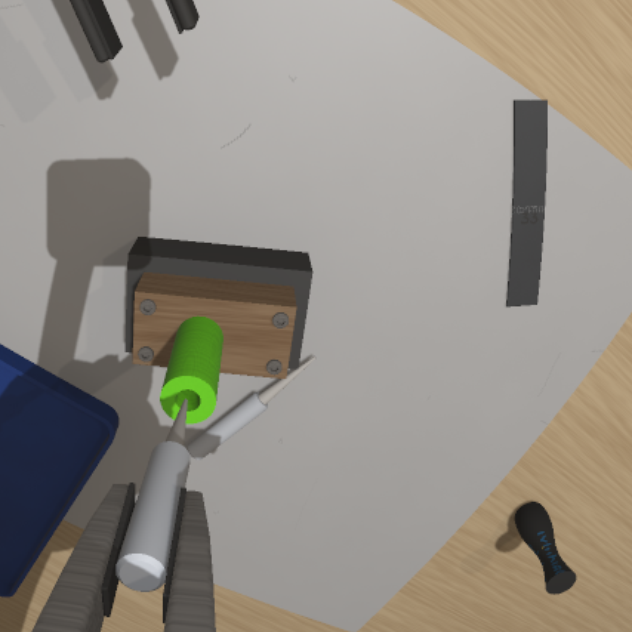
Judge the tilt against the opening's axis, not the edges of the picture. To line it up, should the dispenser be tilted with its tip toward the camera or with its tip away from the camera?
Tilt it 5.5° with its tip toward the camera.
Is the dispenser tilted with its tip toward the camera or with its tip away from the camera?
It's tilted 5.5° with its tip away from the camera.
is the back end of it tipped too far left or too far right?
left
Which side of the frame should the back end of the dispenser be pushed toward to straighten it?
Right
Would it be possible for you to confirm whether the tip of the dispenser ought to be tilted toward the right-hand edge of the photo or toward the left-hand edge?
It ought to be tilted toward the left-hand edge.
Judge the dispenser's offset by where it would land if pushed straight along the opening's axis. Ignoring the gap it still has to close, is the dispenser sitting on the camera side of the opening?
Yes
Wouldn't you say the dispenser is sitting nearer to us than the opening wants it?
Yes
